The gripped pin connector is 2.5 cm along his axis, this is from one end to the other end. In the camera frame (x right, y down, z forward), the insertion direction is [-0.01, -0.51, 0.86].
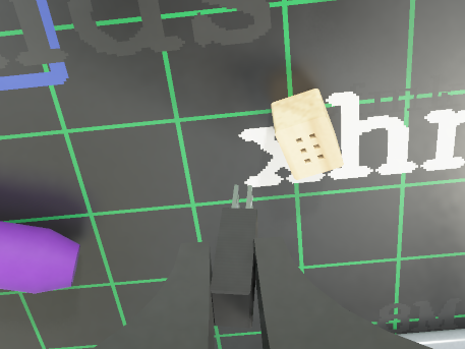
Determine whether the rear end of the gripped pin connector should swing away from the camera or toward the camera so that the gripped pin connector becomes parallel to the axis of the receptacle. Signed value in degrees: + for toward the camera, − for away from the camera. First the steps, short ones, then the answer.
Leading end at (243, 196)
20 mm back along its center line: (234, 286)
If it were straight, that would be at (248, 283)
The difference has a component of 1.8 px away from the camera
At about 4.3 px/mm, that's 1.8 / 4.3 = 0.4 mm
Its rear end leans asin(0.4 / 20) = 1° that way, so its leading end points toward the camera
Answer: 1
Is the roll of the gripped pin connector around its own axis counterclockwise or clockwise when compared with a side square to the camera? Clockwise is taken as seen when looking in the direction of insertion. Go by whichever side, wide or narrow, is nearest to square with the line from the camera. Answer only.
Counterclockwise
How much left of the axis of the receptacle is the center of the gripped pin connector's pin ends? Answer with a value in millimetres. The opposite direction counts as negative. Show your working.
Leading end at (243, 196), receptacle at (310, 149)
Gap along the axis ≈ 2.0 mm
Pushed straight in, it lands at (243, 189)
Its miss has a component of 71.2 px left
Scale that way ≈ 5.37 px/mm
Offset = 71.2 / 5.37 = 13.3 mm
Answer: 13.3
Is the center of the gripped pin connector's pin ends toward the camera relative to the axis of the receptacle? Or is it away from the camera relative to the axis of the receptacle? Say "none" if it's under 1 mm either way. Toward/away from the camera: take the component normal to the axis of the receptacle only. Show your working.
Leading end at (243, 196), receptacle at (310, 149)
Gap along the axis ≈ 2.0 mm
Pushed straight in, it lands at (243, 189)
Its miss has a component of 31.8 px away from the camera
Scale that way ≈ 4.16 px/mm
Offset = 31.8 / 4.16 = 7.6 mm
Answer: Away
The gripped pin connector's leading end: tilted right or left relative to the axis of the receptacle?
Right
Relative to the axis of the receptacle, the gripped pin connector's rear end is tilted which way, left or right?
Left
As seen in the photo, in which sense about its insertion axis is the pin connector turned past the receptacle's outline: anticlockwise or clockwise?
clockwise
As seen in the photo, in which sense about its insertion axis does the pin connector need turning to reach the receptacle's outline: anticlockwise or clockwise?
anticlockwise
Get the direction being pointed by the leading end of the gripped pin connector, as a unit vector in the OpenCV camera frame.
[0.11, -0.54, 0.84]
